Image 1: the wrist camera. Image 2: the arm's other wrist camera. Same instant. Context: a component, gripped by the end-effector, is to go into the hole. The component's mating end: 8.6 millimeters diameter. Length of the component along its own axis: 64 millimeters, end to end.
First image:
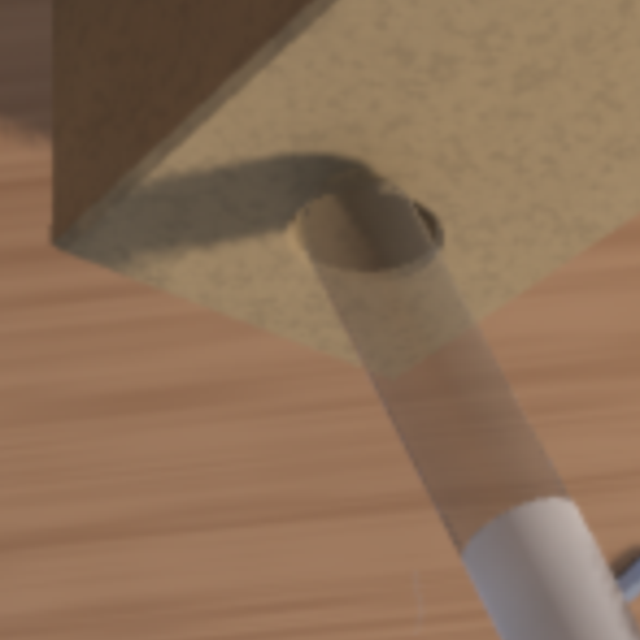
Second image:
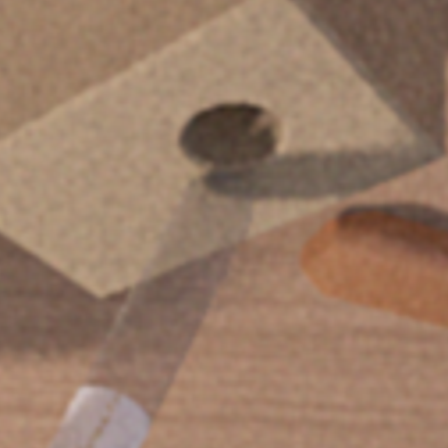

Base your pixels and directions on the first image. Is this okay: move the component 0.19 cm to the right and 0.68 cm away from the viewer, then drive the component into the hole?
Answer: No. Tilt the component's rear end 21 deg to the left and 4 deg away from the viewer, pivoting on its tip. Then make that move, and slide it straight in.
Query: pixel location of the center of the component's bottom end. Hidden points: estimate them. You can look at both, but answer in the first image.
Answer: [338, 188]
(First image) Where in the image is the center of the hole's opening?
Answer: [365, 237]
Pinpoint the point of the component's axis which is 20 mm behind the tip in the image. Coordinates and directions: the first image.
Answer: [450, 403]
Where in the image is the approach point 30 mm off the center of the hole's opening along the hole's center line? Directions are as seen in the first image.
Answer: [382, 593]
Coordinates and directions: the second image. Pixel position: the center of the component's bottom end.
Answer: [230, 183]
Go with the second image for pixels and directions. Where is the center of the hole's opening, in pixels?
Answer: [233, 139]
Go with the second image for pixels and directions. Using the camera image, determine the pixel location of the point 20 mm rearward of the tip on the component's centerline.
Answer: [158, 323]
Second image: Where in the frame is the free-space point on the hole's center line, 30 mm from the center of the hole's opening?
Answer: [222, 388]
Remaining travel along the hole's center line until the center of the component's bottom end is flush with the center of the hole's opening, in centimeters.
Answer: 0.05 cm
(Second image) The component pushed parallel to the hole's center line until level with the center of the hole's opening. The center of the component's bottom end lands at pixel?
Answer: [230, 179]
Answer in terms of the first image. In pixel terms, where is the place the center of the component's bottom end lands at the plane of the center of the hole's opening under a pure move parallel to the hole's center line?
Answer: [338, 182]
